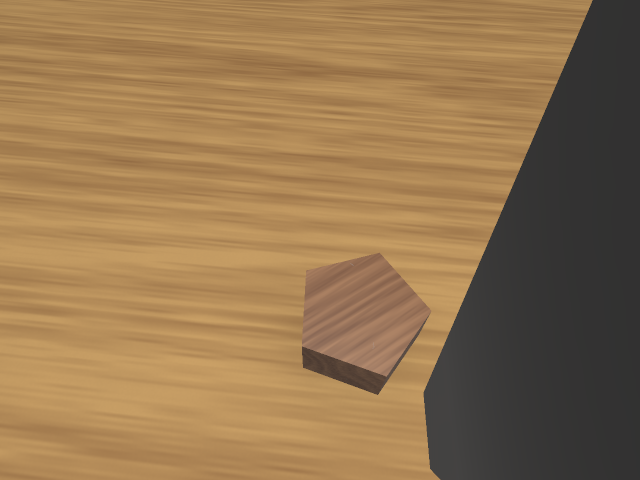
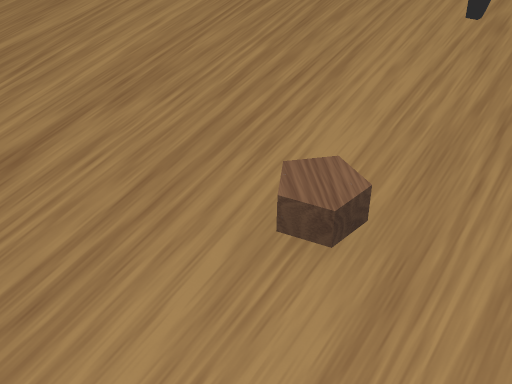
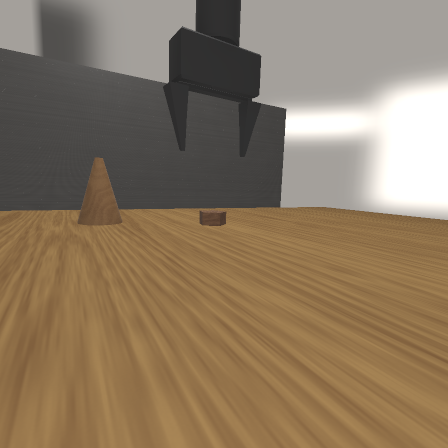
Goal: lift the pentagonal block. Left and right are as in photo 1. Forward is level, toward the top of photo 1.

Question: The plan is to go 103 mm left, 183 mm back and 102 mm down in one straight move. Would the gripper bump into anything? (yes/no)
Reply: yes
